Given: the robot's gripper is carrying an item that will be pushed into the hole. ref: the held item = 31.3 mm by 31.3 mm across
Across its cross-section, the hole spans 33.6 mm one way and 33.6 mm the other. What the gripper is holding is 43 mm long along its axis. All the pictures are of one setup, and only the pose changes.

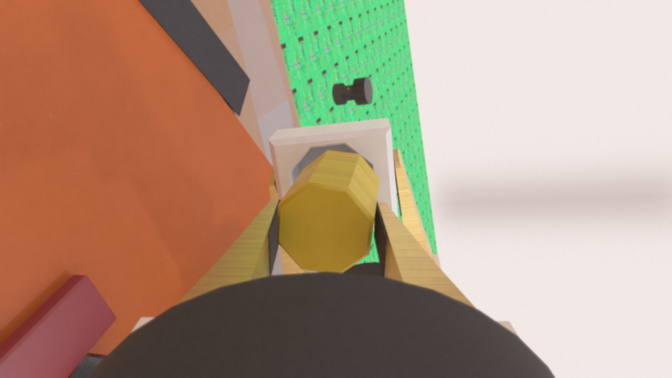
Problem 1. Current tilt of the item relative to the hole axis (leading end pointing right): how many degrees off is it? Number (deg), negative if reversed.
+4

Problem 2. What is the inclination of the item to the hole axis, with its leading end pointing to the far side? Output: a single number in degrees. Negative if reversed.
-1

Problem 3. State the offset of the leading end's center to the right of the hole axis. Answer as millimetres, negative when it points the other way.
+3.3

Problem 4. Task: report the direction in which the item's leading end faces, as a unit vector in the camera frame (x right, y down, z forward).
[0.13, -0.32, 0.94]

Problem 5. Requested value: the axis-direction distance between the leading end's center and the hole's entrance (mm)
2.7 mm

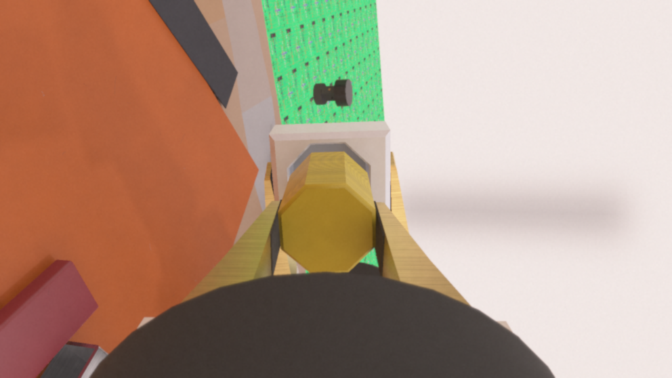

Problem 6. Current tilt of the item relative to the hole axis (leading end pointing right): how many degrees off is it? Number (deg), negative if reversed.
0

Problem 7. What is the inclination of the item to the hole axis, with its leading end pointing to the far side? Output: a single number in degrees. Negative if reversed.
0

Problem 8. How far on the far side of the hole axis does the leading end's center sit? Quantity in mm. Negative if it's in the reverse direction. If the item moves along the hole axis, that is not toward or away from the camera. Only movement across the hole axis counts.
+0.2

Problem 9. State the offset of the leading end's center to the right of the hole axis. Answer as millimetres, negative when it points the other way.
0.0

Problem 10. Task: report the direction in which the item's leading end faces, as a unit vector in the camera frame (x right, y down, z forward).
[0.00, -0.32, 0.95]

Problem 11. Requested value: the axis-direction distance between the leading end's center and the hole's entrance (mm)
5.8 mm

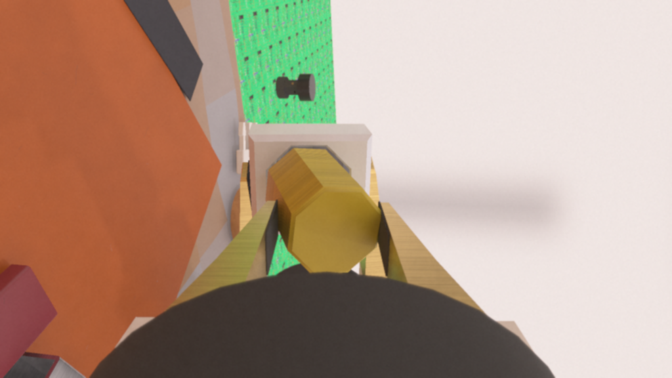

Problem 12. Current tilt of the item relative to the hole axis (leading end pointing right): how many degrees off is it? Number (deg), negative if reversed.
-11

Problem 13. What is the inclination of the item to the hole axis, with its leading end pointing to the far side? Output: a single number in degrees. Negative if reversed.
-4

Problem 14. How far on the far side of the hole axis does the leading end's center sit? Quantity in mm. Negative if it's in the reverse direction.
-2.2

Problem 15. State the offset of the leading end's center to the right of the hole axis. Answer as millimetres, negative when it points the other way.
-1.8

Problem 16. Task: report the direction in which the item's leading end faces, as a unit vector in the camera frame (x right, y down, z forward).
[-0.31, -0.37, 0.88]

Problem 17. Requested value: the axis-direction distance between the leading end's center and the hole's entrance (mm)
3.3 mm

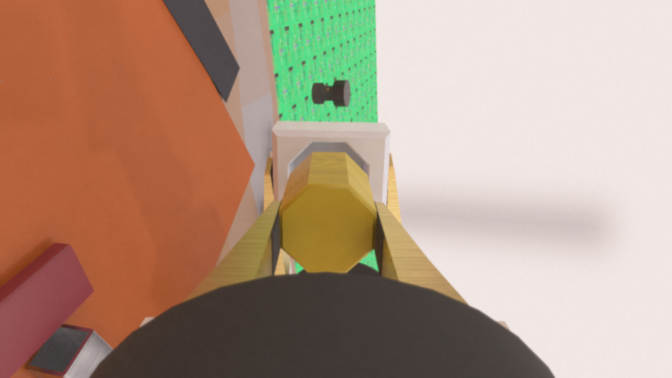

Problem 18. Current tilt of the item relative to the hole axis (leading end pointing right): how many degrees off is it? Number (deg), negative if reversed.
0

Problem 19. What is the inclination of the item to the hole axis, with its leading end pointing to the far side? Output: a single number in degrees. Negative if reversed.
0

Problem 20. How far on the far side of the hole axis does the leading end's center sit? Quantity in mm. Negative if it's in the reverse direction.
0.0

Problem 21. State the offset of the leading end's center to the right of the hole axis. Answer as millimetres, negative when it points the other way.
0.0

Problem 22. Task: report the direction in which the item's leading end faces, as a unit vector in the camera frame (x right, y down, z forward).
[-0.01, -0.32, 0.95]

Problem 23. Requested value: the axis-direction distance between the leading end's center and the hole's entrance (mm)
10.3 mm

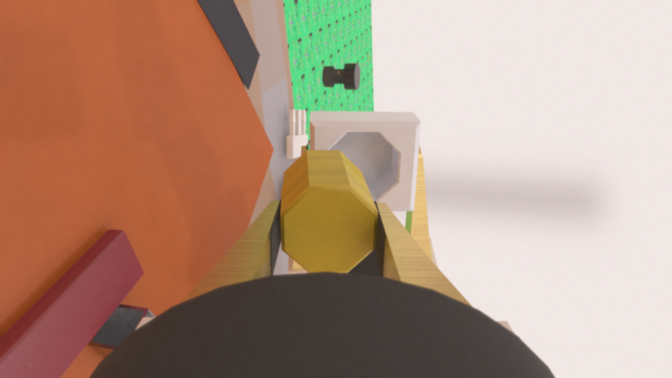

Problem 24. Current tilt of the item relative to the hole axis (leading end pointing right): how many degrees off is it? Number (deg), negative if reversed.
-3

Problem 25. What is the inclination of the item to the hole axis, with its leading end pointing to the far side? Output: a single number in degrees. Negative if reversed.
0

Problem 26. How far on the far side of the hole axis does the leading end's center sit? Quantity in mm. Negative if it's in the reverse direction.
-2.8

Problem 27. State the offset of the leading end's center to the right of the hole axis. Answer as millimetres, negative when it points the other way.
-18.0

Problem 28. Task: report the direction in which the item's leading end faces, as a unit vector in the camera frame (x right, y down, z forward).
[-0.08, -0.35, 0.93]

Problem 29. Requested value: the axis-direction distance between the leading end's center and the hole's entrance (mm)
24.5 mm

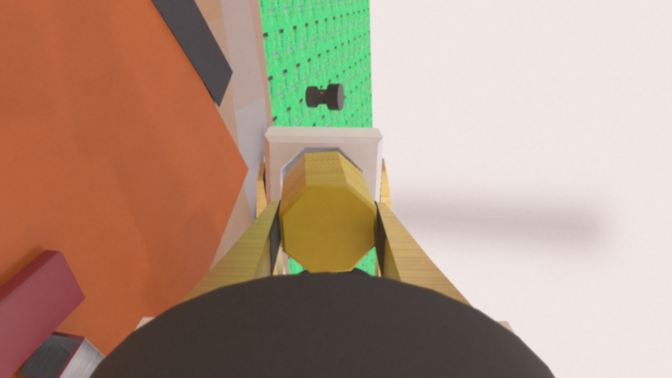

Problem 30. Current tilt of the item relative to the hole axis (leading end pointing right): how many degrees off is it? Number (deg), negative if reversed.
-3

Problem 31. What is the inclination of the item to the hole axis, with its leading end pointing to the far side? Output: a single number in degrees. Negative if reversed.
0

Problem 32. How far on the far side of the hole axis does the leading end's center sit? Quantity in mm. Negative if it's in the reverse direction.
-2.1

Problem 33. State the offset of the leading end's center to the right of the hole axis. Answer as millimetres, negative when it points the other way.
+0.9

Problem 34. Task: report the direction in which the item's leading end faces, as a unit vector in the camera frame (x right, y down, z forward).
[-0.07, -0.32, 0.95]

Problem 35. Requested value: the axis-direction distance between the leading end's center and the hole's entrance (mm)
9.6 mm

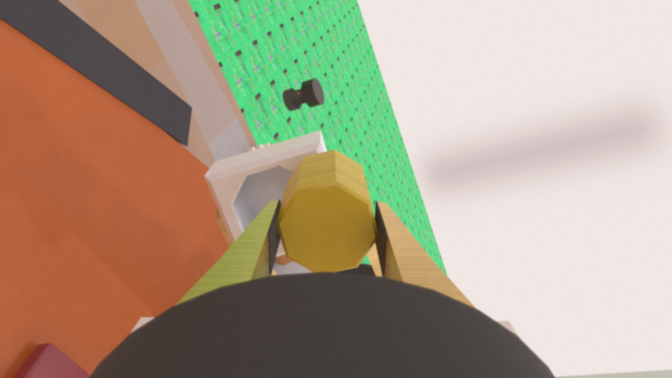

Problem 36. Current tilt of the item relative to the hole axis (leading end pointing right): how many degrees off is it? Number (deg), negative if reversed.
+1

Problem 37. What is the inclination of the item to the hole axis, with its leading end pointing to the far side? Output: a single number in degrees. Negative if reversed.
+1

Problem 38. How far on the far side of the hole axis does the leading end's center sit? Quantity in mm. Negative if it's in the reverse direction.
-11.8

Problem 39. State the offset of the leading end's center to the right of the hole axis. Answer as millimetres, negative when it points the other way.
+20.7

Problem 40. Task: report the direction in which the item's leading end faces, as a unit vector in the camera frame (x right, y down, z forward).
[-0.01, -0.32, 0.95]

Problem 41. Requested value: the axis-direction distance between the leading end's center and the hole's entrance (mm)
1.8 mm

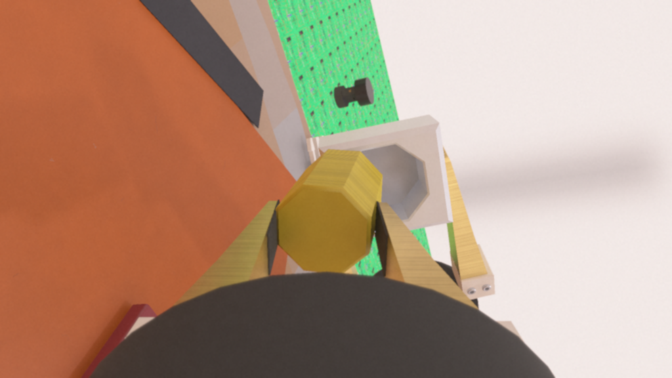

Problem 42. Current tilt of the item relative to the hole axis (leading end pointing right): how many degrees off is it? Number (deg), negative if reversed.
+11

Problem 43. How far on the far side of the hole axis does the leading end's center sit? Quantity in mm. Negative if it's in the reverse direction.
-5.3

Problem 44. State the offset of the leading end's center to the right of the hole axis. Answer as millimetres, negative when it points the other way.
-16.8

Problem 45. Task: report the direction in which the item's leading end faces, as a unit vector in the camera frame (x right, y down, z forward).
[0.18, -0.35, 0.92]

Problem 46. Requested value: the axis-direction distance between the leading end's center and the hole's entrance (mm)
3.2 mm
